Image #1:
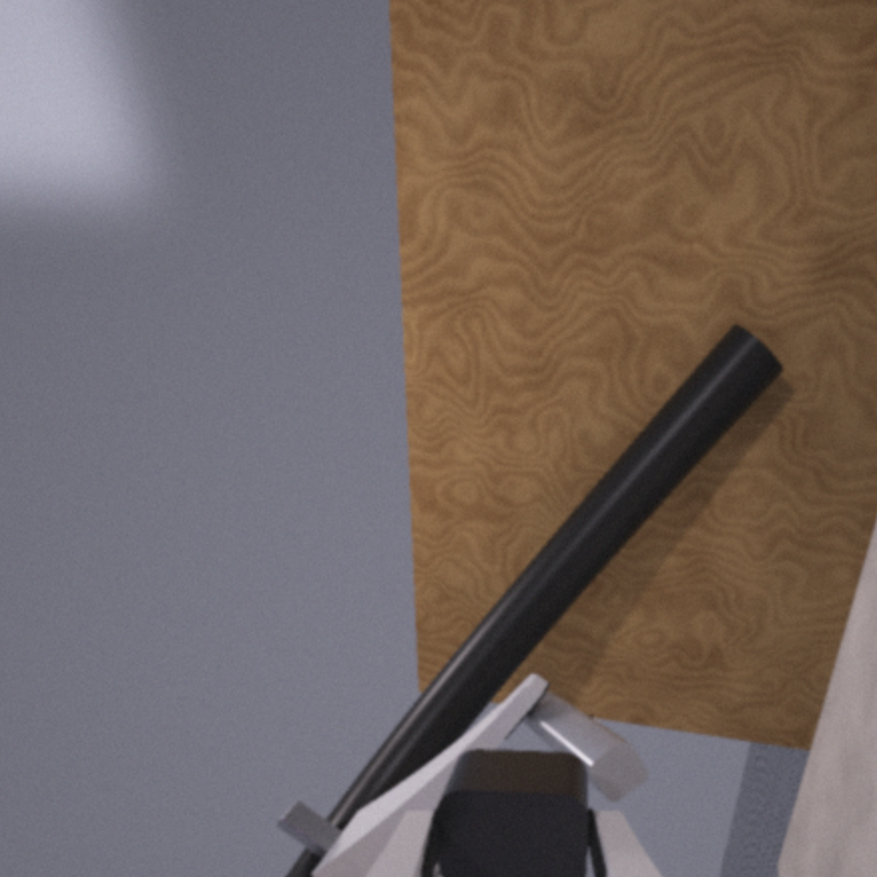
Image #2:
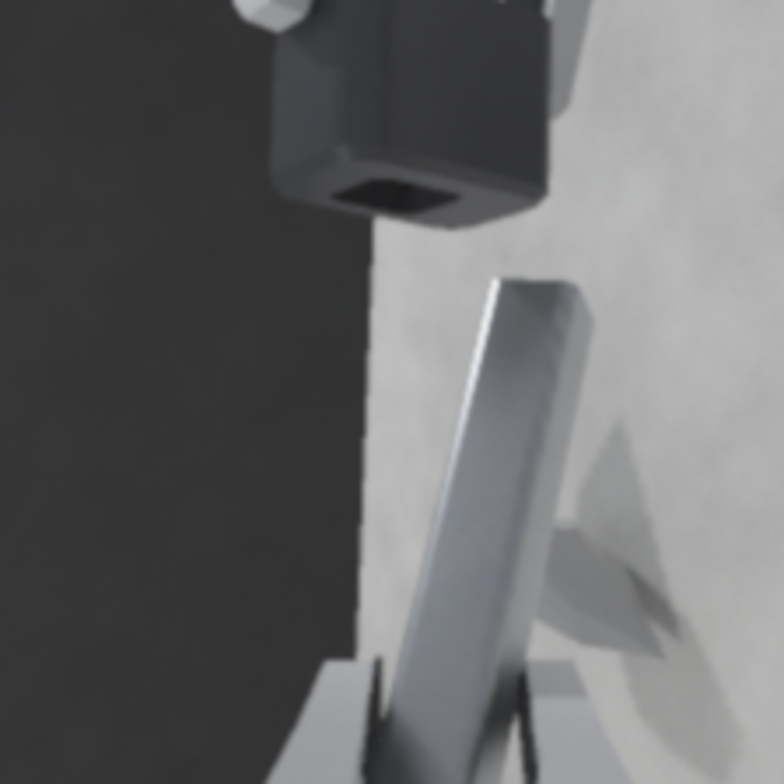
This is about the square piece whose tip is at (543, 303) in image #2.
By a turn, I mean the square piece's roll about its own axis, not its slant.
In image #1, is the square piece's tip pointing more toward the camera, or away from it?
Toward

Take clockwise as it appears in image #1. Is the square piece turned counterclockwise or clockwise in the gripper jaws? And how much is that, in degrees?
Clockwise, 20°

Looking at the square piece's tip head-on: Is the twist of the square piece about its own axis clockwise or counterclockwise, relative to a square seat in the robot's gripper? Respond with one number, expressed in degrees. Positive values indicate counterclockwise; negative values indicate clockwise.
-20
